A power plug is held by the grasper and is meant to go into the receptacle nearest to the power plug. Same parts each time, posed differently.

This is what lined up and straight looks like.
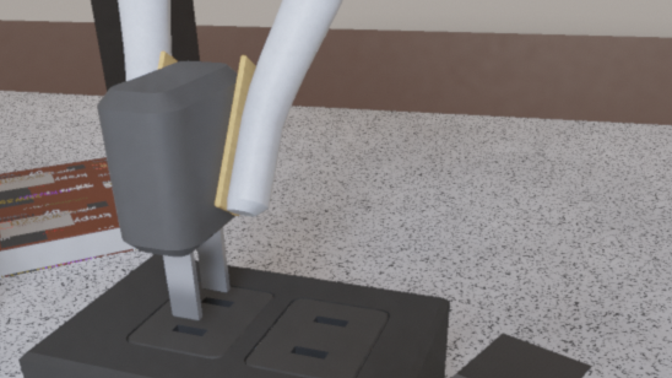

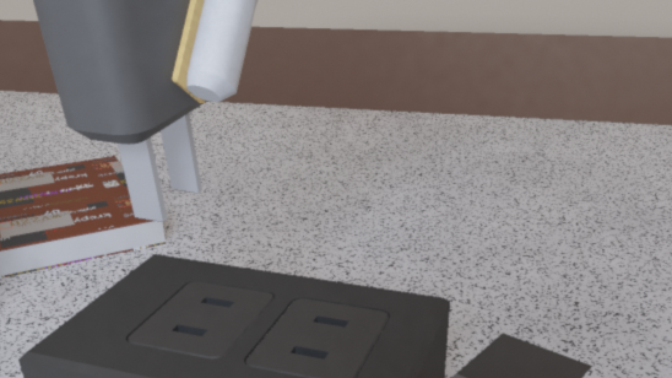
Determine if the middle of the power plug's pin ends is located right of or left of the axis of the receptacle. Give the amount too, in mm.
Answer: Left, 4 mm
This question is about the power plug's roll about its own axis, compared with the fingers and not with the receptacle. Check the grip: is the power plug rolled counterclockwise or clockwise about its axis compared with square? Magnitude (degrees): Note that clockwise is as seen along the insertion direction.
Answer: 0.0°
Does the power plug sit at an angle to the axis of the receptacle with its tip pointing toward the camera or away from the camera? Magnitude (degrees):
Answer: Away, 4.2°
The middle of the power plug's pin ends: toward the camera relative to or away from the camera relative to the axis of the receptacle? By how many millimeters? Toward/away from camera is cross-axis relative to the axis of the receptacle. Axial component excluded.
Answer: Toward, 3 mm

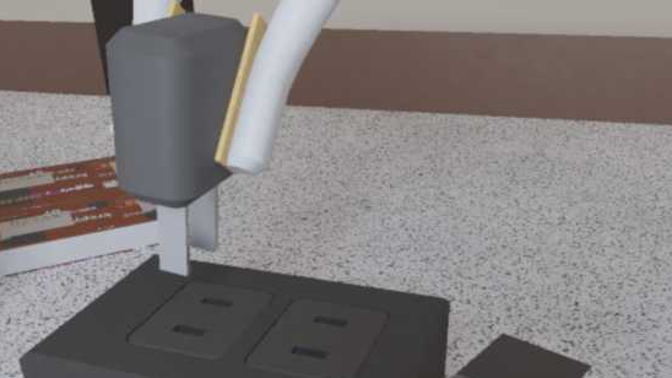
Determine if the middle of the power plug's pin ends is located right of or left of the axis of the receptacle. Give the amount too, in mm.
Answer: Left, 1 mm
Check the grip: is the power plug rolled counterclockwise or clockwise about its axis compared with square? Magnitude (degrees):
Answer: Counterclockwise, 0.5°
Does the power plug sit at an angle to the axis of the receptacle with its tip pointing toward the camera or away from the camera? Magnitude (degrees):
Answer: Away, 2.0°
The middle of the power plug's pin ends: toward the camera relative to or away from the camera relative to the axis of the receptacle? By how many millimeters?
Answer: Away, 4 mm

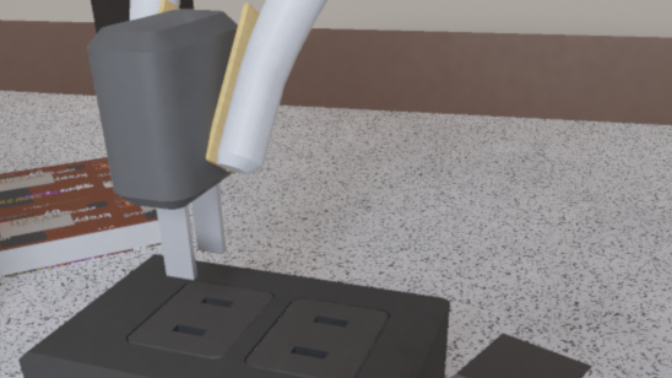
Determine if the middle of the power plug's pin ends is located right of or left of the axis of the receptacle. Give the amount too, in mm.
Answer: 0 mm
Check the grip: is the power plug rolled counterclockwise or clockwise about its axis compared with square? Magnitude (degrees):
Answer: Counterclockwise, 9.8°
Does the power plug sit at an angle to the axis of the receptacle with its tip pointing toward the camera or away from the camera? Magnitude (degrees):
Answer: Toward, 0.1°
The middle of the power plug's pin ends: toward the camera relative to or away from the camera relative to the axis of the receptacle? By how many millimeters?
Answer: 0 mm
